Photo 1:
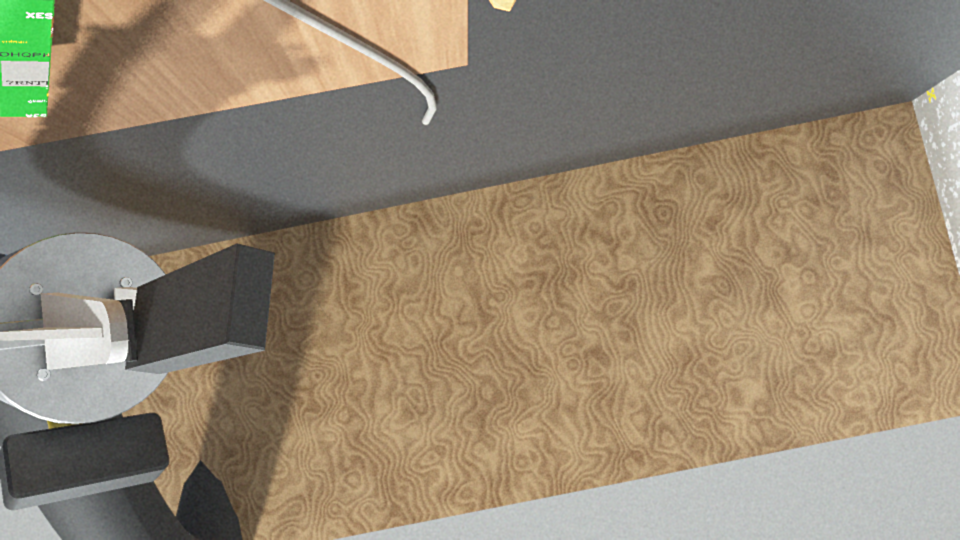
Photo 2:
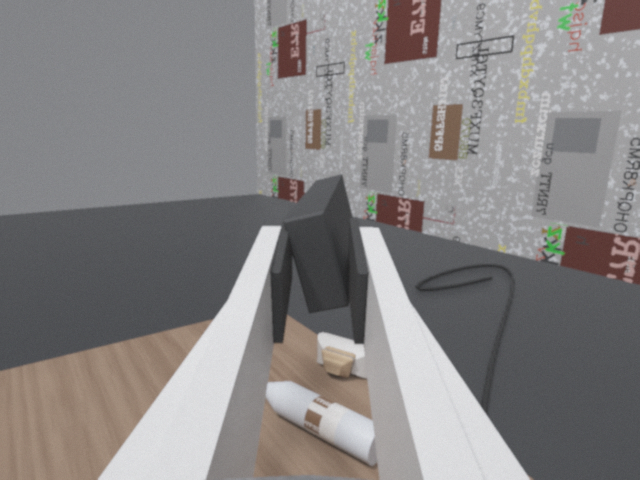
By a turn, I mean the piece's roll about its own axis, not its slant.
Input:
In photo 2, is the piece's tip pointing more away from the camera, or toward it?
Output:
away
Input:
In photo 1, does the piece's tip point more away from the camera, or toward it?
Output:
toward
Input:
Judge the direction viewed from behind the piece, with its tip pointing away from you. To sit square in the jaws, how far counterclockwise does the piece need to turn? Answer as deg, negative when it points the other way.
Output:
-15.1
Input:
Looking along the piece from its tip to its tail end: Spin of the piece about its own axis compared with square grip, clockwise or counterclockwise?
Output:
clockwise
